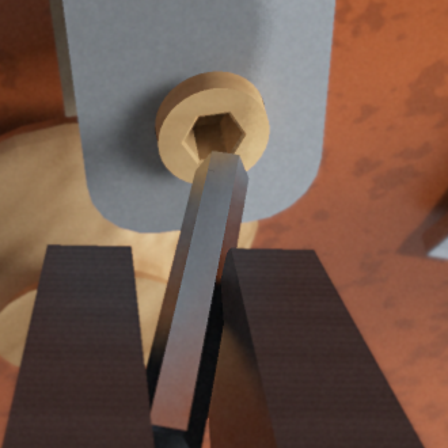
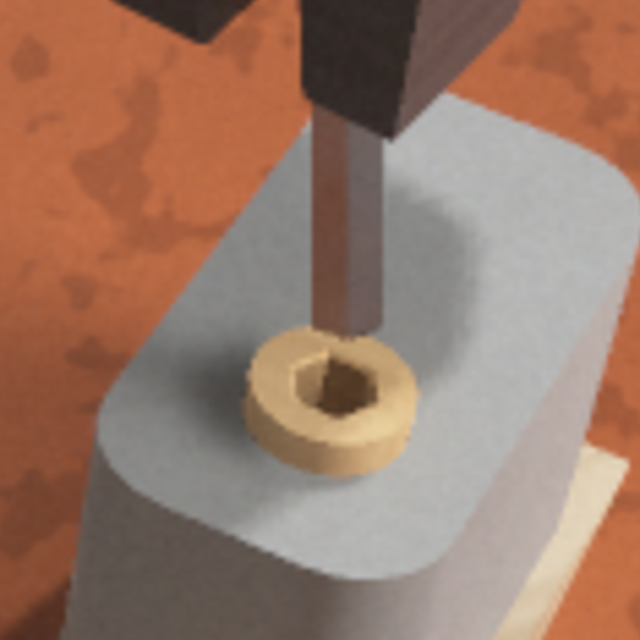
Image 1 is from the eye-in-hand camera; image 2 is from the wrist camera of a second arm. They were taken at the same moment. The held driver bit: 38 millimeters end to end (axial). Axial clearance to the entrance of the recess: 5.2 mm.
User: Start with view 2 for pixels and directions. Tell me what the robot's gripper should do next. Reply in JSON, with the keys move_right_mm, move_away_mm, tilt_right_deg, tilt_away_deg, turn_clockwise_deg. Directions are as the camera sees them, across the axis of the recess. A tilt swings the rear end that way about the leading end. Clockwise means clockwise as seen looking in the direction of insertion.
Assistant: {"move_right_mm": -0.1, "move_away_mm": 0.1, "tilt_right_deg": 11, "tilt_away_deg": -12, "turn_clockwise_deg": -9}
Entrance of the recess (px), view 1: (213, 138)
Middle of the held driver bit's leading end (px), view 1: (222, 172)
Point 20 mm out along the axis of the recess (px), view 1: (246, 281)
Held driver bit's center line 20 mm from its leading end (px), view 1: (196, 297)
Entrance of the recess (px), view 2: (333, 384)
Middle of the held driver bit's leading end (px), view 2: (348, 323)
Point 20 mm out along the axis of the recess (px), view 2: (387, 132)
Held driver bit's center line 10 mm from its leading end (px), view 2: (348, 173)
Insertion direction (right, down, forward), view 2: [-0.13, 0.69, 0.71]
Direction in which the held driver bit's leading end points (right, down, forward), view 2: [0.02, 0.85, 0.53]
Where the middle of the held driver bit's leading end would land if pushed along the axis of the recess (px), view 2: (334, 385)
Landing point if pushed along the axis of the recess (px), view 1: (214, 139)
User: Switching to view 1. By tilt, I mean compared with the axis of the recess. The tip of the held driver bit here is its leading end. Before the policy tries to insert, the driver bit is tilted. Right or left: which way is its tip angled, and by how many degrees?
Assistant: Right, 12 degrees
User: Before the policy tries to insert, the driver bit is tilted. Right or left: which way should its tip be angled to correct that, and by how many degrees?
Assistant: Left, 12 degrees
